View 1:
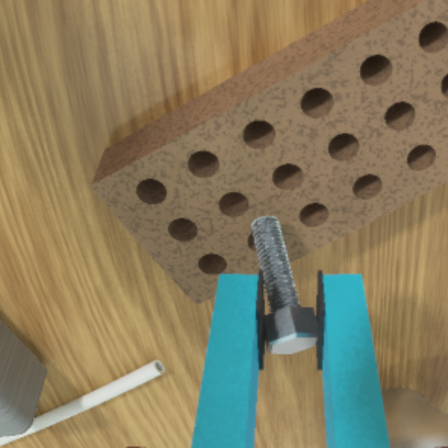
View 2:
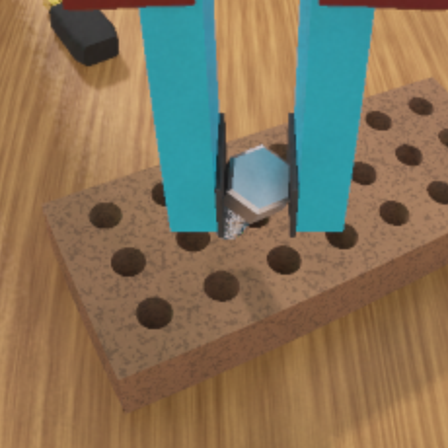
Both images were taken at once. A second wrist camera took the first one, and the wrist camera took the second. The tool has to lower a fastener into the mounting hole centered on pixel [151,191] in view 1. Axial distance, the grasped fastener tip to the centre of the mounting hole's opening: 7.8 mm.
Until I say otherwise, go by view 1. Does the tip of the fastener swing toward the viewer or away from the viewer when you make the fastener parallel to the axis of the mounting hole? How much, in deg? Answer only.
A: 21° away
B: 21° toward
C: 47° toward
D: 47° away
A
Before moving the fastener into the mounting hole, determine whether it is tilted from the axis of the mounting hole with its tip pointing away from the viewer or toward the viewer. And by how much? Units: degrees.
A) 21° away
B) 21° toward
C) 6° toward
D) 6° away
B
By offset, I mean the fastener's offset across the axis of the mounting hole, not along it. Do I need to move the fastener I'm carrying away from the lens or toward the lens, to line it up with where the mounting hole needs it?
I need to move it toward the lens.
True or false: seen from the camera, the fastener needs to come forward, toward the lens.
True
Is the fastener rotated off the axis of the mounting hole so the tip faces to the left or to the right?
left
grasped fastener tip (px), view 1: (264, 222)
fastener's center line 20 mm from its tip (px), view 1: (279, 286)
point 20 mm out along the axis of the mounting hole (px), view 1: (142, 234)
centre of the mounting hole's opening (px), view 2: (105, 215)
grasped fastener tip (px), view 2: (227, 224)
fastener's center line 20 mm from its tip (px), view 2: (244, 202)
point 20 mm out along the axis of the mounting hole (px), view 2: (99, 163)
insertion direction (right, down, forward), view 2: [-0.10, 0.65, 0.76]
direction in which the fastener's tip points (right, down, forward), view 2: [-0.22, 0.30, 0.93]
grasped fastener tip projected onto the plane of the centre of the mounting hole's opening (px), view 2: (225, 243)
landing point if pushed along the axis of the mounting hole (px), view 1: (263, 206)
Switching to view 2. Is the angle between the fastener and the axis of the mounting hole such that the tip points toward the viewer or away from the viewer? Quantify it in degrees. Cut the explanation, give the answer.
22° away
